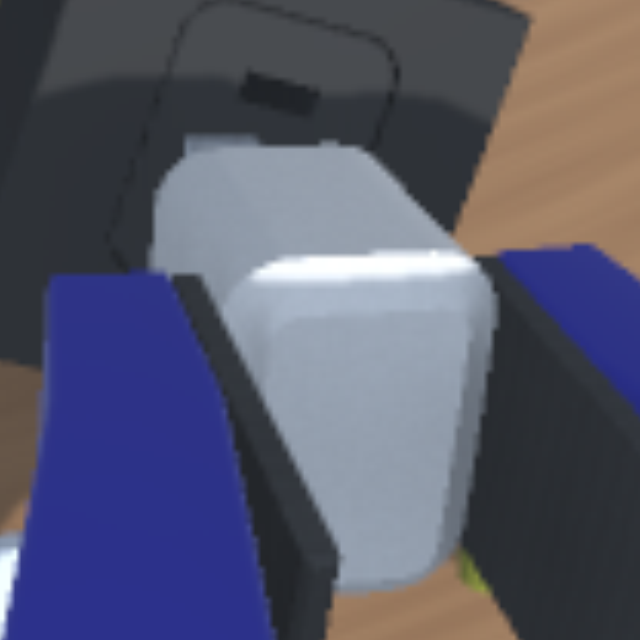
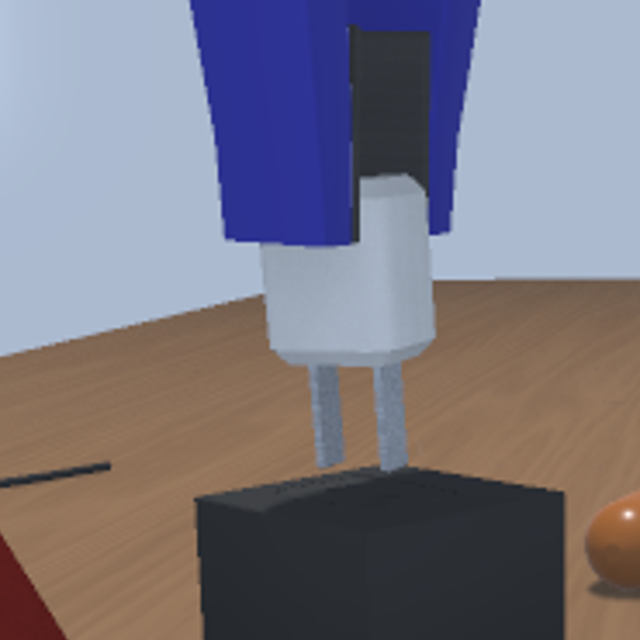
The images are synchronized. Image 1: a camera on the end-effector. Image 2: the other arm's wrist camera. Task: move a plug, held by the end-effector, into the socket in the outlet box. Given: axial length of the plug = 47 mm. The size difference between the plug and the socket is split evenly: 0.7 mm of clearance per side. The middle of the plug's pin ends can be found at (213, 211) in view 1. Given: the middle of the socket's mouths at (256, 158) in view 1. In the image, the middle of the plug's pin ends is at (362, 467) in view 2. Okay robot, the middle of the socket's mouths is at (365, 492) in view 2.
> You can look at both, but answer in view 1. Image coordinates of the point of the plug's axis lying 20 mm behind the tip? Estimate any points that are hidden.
(263, 294)
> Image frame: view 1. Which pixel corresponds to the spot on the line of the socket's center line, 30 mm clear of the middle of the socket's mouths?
(364, 280)
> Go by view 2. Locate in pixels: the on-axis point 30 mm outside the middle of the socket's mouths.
(360, 316)
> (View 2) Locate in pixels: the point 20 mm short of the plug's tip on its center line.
(353, 348)
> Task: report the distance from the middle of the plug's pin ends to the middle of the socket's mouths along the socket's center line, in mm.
5.4
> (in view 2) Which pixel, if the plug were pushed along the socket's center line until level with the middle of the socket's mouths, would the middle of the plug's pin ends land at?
(363, 498)
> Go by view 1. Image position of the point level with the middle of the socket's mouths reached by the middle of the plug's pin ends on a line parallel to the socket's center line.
(198, 191)
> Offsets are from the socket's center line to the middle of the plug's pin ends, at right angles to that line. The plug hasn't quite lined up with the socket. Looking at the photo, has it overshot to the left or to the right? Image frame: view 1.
It has overshot to the left.
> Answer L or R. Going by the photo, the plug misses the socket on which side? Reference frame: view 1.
L
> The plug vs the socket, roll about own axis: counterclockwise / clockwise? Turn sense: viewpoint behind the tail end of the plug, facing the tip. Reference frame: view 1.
counterclockwise
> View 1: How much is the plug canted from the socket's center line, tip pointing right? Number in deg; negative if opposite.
3.3
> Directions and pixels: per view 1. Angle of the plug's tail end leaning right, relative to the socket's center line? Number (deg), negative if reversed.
-3.3
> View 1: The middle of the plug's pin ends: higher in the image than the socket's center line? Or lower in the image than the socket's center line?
lower
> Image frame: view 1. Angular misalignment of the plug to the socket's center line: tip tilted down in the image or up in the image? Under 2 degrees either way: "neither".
neither
